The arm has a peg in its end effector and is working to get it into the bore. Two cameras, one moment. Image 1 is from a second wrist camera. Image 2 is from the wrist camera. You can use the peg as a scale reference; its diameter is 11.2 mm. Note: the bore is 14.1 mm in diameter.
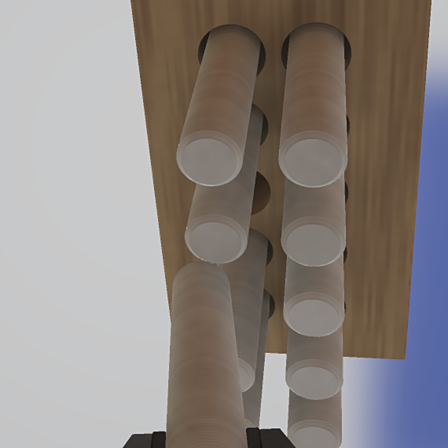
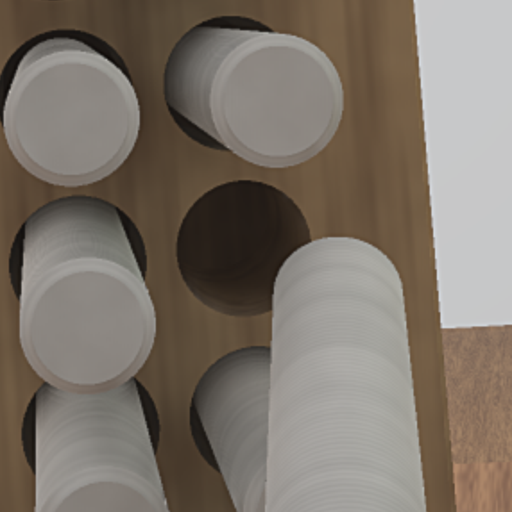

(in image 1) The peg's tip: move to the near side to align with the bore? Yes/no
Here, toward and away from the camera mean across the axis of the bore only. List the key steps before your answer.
Tip at (201, 285), bore at (239, 191)
Gap along the axis ≈ 32.5 mm
Pushed straight in, it lands at (219, 190)
Its miss has a component of 2.4 px to the far side
Scale that way ≈ 3.56 px/mm
Offset = 2.4 / 3.56 = 0.7 mm
=> Yes
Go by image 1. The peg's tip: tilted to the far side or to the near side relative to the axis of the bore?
Far side
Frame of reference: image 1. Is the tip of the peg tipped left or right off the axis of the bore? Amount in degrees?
6 deg left
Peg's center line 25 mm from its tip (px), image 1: (203, 347)
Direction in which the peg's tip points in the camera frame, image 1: [0.03, -0.26, 0.97]
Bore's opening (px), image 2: (244, 248)
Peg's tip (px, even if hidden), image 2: (337, 291)
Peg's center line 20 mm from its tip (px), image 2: (341, 406)
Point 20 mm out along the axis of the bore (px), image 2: (266, 274)
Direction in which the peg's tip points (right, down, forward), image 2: [0.03, -0.26, 0.97]
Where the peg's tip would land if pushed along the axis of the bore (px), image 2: (289, 246)
